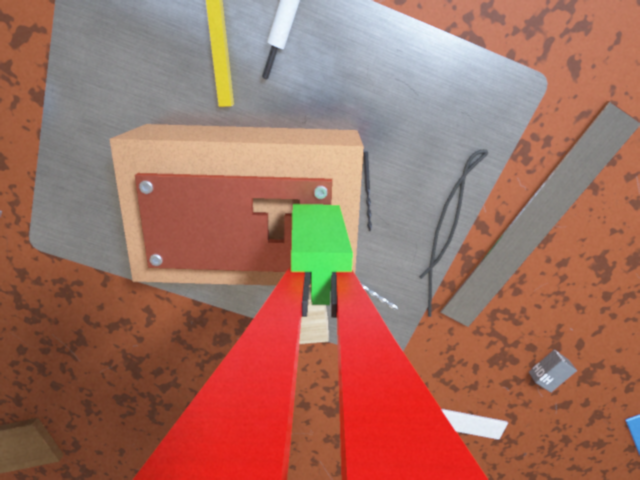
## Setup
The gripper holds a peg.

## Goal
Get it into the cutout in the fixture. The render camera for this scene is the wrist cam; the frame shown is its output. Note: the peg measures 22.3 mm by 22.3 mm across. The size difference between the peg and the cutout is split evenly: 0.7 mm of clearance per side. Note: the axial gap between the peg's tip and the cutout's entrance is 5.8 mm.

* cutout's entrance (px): [275, 221]
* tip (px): [315, 226]
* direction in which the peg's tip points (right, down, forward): [-0.05, -0.40, 0.92]
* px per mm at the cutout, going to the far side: 1.9
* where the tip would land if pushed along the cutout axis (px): [316, 222]

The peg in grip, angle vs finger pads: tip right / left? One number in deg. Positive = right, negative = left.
-4

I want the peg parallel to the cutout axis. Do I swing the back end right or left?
left

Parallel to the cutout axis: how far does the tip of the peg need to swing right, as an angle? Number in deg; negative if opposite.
4

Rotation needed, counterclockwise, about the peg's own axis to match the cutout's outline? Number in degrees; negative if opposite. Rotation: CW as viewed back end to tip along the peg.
0
